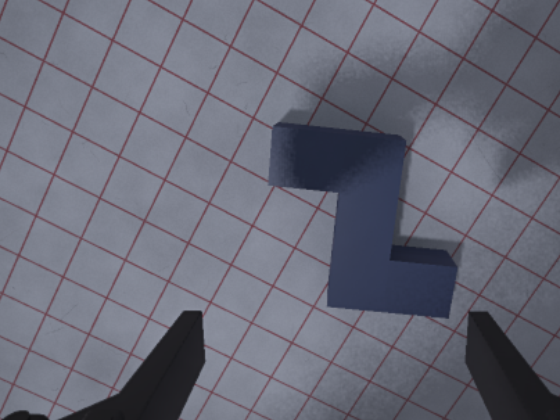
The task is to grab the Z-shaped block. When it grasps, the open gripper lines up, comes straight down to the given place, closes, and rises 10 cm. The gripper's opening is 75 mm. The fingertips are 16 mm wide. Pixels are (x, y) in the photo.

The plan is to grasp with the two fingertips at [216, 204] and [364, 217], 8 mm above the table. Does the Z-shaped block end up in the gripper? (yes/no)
no
